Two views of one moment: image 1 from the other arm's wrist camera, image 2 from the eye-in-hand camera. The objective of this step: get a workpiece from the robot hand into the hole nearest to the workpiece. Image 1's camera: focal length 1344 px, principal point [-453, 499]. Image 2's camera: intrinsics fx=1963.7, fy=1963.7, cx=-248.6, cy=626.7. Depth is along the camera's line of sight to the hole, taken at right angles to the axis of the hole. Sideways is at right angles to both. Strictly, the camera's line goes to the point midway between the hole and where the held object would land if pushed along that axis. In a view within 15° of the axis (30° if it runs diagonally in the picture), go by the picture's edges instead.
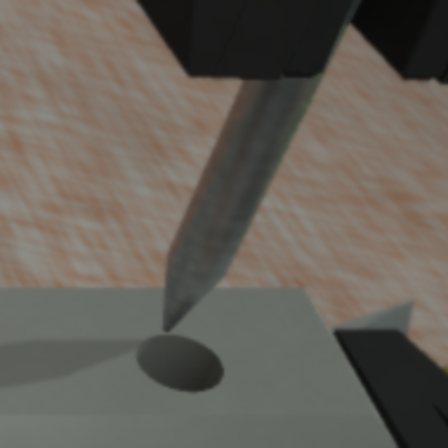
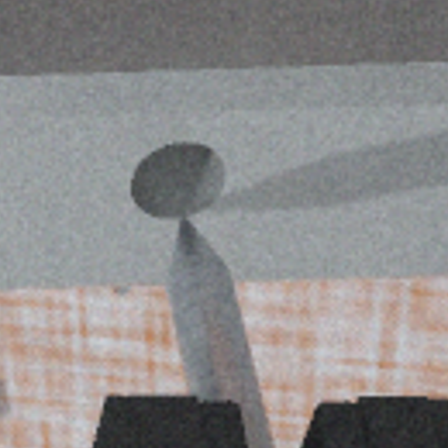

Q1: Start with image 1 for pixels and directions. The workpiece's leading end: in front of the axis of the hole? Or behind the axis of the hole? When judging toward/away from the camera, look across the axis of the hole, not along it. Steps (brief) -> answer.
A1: Image 1: leading end at [166, 329], hole at [179, 362]
Image 2: leading end at [184, 221], hole at [178, 181]
Let g be the gap along the axis, d the offset away from image 1's camera, and s the offset to the right in image 1
s ≈ -1.6 mm
In image 1 it looks 1.7 mm out along the axis: 0.78 g + 0.62 d + 0.01 s = 1.7
In image 2 it looks -0.2 mm across the axis (right is positive): -0.77 d - 0.64 s = -0.2
Solving: g = 0.9 mm, d = 1.6 mm
Answer: Behind
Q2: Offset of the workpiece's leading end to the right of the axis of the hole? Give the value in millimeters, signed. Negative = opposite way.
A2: -1.6
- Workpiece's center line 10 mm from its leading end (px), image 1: [223, 205]
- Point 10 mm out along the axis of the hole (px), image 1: [238, 240]
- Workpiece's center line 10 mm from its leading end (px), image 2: [210, 333]
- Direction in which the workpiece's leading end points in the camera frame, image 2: [0.00, -0.76, 0.65]
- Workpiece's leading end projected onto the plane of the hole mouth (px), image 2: [182, 211]
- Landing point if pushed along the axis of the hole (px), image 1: [161, 339]
